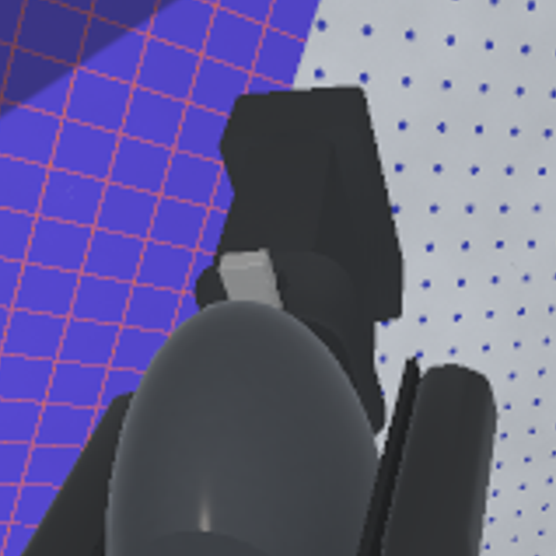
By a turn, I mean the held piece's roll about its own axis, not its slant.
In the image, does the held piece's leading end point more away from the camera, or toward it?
away
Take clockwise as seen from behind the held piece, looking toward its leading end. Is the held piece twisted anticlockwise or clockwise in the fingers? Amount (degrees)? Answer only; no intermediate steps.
clockwise, 1.6°
